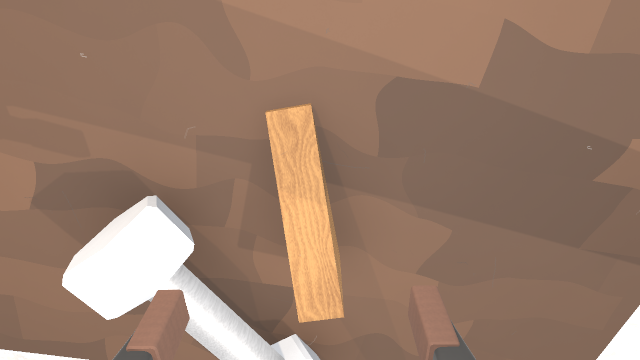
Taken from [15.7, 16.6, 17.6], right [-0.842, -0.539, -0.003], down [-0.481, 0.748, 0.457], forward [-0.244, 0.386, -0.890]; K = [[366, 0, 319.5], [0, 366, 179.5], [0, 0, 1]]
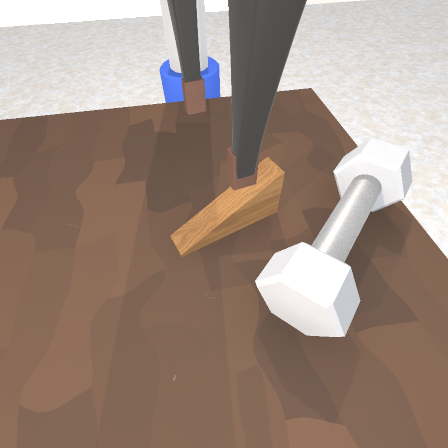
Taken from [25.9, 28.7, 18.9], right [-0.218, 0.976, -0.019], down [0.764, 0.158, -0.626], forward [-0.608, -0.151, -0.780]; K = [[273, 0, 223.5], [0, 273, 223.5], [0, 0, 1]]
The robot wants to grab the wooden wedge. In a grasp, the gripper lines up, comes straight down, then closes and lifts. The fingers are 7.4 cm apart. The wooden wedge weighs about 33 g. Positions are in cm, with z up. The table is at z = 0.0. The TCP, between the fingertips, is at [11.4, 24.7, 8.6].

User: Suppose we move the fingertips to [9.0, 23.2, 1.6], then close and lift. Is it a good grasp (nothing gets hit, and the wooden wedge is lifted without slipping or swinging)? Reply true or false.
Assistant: false

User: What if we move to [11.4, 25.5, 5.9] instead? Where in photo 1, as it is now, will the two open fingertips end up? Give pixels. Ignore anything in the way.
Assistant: [201, 264] and [382, 261]

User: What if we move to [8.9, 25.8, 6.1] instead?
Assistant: [250, 297] and [425, 294]
